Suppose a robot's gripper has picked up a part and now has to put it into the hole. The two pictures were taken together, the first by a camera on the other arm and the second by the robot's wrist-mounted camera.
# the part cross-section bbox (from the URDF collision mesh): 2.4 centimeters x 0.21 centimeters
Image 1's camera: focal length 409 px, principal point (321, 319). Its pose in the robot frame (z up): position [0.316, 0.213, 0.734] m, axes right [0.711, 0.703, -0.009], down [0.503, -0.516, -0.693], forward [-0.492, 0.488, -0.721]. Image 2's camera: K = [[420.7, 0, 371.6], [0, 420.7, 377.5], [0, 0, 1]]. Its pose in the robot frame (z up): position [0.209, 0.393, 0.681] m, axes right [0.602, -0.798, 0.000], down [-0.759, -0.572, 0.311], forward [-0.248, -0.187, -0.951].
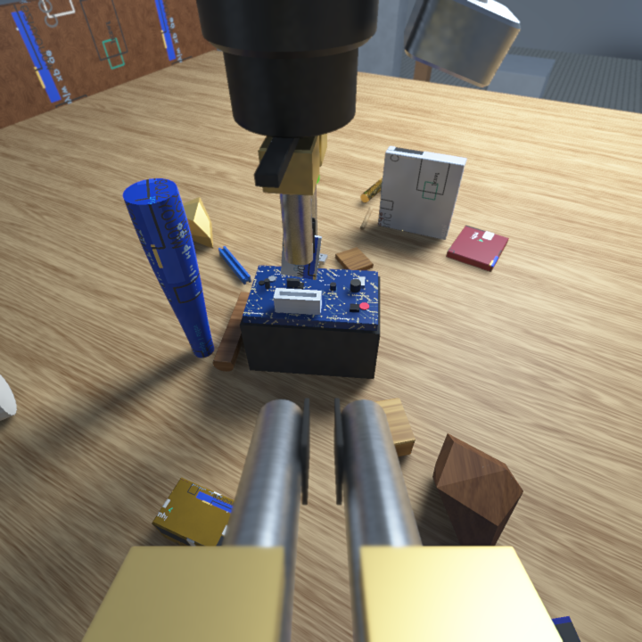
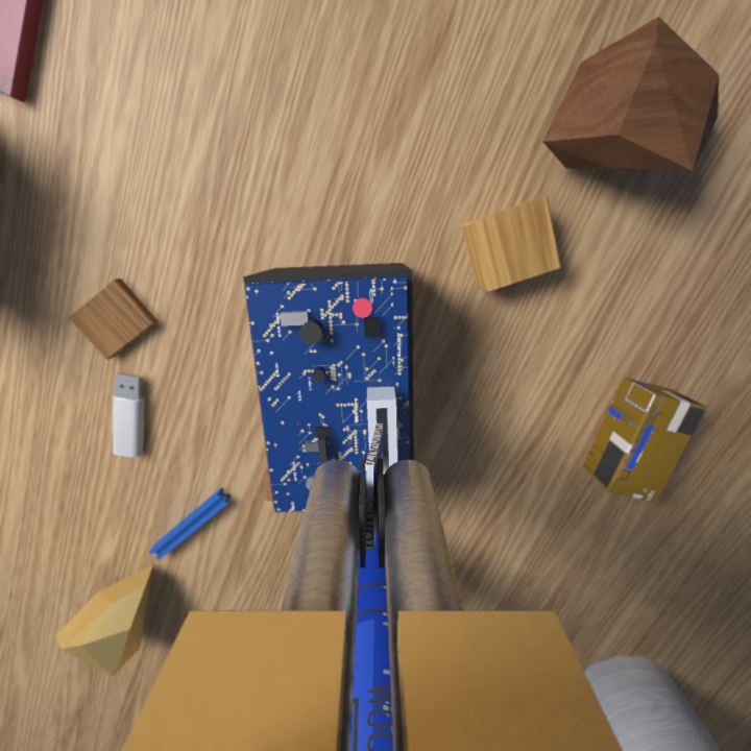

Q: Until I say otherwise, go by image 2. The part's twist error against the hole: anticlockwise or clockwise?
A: The twist error is clockwise.

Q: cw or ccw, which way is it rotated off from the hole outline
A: cw

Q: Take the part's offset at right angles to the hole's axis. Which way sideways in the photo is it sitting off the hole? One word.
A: left

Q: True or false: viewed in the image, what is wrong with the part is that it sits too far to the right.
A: False

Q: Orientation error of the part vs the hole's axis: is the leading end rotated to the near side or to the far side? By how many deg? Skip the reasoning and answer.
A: 6° to the far side

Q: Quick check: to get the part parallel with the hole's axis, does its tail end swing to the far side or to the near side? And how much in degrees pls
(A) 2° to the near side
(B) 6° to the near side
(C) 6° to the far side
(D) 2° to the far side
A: C

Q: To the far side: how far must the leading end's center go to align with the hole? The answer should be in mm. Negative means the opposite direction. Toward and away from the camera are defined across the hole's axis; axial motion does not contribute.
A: 1

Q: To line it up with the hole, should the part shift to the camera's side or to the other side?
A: the other side

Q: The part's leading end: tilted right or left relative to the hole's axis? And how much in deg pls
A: 5° right

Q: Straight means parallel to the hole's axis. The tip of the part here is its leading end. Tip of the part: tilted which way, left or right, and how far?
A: 5° to the right
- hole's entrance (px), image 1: (297, 294)
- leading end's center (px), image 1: (298, 276)
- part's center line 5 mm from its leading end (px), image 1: (299, 270)
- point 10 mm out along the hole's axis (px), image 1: (296, 283)
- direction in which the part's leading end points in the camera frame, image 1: [-0.11, 0.74, 0.66]
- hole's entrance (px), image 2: (382, 441)
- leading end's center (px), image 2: (379, 458)
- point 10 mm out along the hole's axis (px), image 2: (383, 454)
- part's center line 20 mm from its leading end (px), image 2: (373, 486)
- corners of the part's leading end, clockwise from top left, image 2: (376, 423), (383, 423), (382, 492), (375, 491)
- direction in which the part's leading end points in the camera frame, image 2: [0.09, -0.21, 0.97]
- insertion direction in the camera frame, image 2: [0.00, -0.31, 0.95]
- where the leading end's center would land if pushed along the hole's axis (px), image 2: (378, 438)
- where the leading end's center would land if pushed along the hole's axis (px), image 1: (299, 292)

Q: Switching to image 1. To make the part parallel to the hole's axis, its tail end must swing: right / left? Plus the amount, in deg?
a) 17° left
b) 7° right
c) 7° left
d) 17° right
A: c

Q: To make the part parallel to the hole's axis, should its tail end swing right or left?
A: left
